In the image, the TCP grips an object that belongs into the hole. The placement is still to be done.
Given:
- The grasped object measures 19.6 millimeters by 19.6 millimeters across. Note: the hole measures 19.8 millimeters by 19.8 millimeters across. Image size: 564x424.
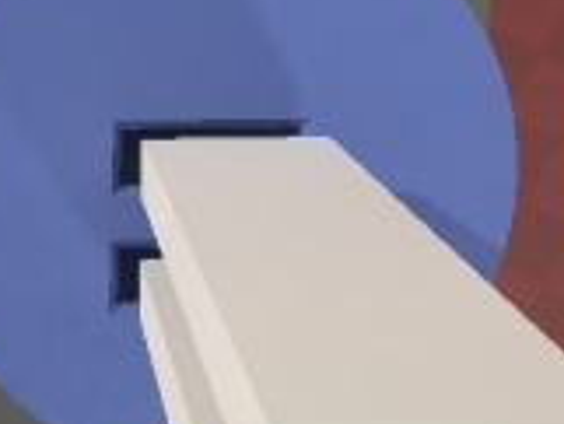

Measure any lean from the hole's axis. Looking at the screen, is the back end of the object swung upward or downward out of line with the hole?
downward

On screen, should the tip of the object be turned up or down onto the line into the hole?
down
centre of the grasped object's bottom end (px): (231, 226)
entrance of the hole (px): (209, 217)

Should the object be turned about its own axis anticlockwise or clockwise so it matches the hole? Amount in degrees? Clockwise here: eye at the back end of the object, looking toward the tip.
clockwise, 1°
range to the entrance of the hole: 20.0 cm

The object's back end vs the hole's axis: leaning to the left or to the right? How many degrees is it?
left, 6°

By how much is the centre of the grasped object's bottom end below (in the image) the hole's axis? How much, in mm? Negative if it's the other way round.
0
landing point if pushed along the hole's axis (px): (223, 220)
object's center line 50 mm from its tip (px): (305, 354)
